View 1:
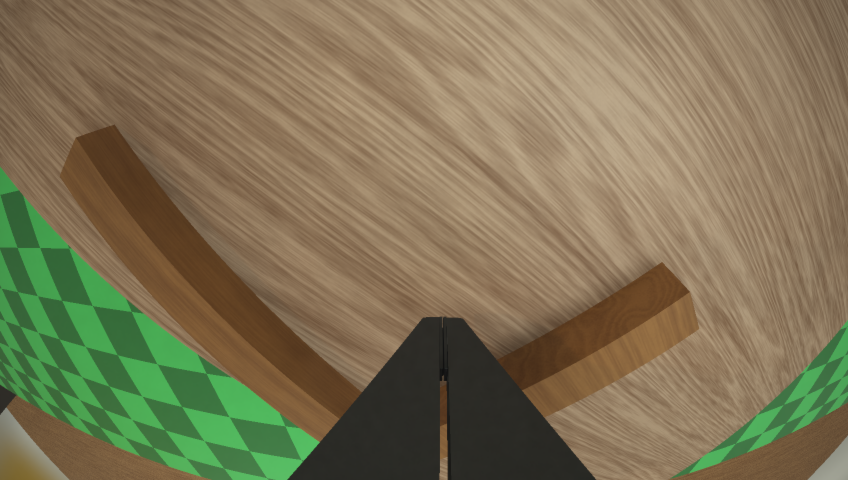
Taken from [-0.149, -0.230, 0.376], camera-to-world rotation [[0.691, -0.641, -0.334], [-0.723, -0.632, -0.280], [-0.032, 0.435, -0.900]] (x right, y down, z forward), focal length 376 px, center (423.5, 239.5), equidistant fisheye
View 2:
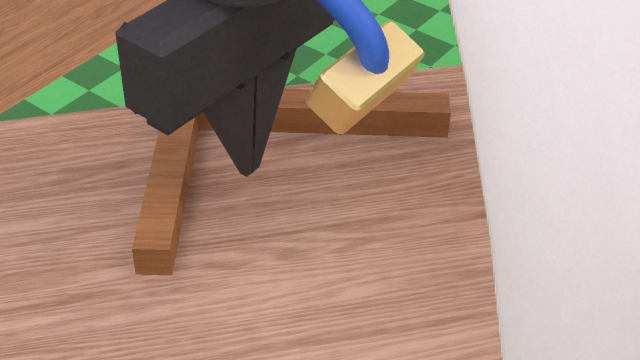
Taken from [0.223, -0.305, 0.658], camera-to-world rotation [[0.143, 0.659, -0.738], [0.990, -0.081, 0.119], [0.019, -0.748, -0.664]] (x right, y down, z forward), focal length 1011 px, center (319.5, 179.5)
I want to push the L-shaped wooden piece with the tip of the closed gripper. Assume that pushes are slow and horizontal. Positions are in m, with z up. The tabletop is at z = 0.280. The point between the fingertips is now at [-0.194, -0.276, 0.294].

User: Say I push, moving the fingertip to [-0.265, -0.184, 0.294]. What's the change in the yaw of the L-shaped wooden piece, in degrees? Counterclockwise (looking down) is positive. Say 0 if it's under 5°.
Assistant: 16

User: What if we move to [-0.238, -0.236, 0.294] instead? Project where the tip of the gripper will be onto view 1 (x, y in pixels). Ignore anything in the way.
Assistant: [247, 322]

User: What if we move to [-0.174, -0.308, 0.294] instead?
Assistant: [564, 341]
